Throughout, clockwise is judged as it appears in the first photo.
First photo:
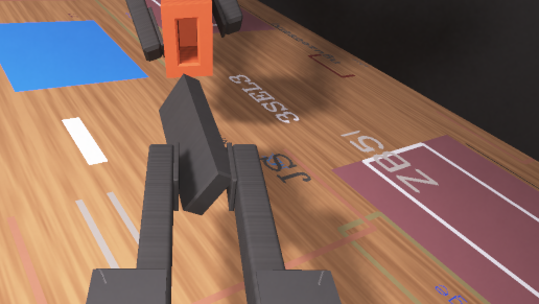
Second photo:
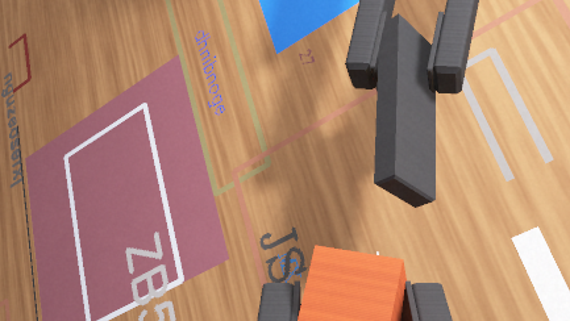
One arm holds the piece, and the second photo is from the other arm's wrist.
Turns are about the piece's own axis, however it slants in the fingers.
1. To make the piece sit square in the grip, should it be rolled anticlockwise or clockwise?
Anticlockwise
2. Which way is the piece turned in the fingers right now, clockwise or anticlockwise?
Clockwise
